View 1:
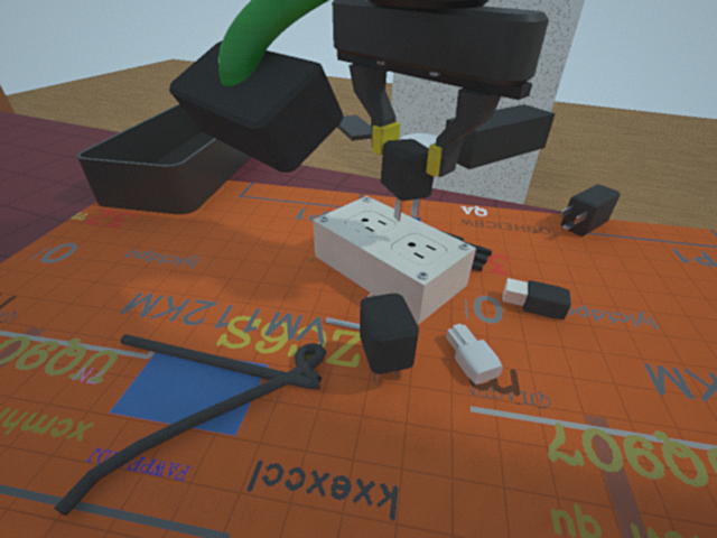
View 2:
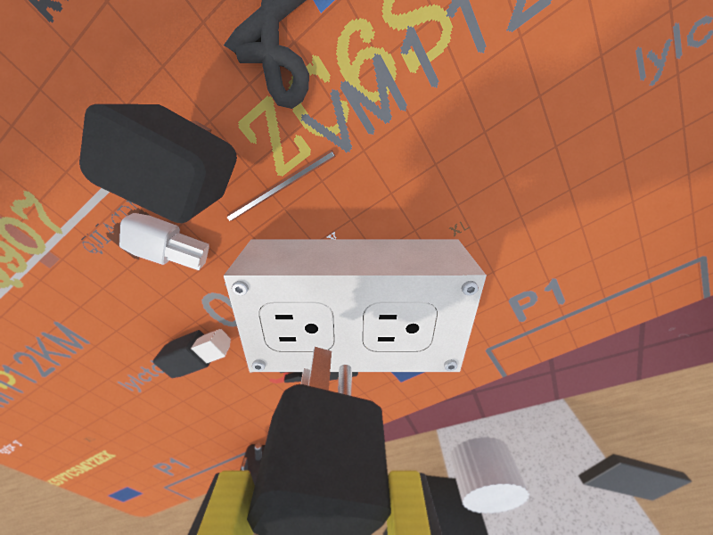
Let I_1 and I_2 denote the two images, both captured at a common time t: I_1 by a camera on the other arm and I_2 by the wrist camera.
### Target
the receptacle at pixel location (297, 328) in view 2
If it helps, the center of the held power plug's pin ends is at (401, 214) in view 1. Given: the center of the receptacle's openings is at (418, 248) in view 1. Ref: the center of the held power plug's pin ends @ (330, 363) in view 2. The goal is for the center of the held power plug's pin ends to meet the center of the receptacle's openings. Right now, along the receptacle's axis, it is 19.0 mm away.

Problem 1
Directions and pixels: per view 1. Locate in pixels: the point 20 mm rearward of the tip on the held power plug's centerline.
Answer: (405, 185)

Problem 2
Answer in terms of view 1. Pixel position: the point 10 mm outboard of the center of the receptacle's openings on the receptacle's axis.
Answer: (420, 235)

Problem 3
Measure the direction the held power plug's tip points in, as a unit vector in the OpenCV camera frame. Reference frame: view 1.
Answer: [-0.05, 0.81, 0.58]

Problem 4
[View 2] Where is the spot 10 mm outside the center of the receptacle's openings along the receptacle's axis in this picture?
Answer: (293, 346)

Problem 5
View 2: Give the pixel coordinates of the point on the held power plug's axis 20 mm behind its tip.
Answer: (325, 420)

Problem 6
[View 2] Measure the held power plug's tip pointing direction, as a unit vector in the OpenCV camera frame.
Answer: [0.00, -0.51, 0.86]

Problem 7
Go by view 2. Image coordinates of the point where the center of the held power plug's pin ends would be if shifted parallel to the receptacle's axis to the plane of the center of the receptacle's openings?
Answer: (333, 326)

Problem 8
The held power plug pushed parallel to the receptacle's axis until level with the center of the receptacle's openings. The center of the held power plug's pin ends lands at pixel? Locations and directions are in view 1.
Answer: (399, 239)

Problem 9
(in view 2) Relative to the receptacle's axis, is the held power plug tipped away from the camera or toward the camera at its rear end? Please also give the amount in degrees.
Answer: 2° away

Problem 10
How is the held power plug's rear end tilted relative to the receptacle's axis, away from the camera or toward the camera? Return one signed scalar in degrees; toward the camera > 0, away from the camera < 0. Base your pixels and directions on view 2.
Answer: -2

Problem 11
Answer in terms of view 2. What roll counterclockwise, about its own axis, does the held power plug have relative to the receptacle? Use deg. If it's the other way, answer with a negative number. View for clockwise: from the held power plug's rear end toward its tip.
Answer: -22

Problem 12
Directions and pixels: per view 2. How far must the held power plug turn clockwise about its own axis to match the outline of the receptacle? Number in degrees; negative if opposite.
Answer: -22

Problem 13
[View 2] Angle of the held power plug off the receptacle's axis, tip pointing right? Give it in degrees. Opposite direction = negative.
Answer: -1

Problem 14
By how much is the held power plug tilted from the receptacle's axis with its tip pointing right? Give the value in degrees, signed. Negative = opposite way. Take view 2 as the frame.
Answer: -1

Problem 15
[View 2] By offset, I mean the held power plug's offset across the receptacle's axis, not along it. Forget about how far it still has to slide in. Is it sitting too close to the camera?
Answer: Yes

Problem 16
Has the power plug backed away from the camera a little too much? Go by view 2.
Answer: No

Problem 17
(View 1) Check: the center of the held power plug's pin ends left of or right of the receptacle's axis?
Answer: Left
